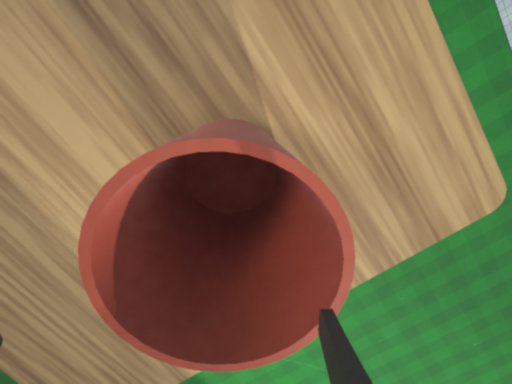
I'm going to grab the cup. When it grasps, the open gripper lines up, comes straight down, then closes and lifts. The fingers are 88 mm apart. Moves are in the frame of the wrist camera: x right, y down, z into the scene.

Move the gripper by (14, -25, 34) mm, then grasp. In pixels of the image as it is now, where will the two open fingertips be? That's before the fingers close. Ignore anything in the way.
(104, 225) and (338, 219)

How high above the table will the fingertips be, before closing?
68 mm

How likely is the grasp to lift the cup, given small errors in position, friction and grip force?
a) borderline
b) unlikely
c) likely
c

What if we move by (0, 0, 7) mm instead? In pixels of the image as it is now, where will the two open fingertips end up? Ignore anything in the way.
(16, 319) and (312, 310)

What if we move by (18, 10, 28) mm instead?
(109, 327) and (355, 319)
